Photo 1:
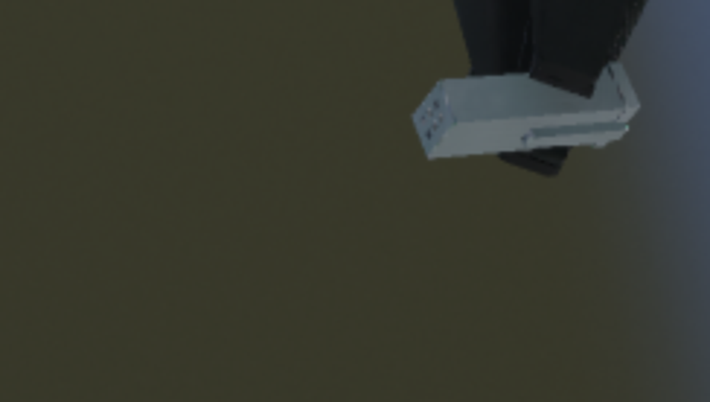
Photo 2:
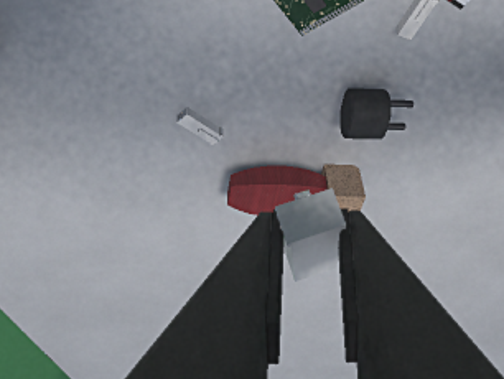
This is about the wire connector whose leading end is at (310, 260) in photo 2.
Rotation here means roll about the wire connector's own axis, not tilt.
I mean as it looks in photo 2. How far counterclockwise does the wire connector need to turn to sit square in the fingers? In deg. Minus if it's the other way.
-18
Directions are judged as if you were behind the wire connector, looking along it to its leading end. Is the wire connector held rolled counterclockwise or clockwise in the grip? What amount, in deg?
18° counterclockwise
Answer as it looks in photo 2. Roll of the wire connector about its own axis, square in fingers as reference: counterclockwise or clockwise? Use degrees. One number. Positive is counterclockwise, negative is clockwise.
18
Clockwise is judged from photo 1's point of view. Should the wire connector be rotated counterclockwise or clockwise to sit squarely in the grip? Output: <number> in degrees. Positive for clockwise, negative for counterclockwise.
-18
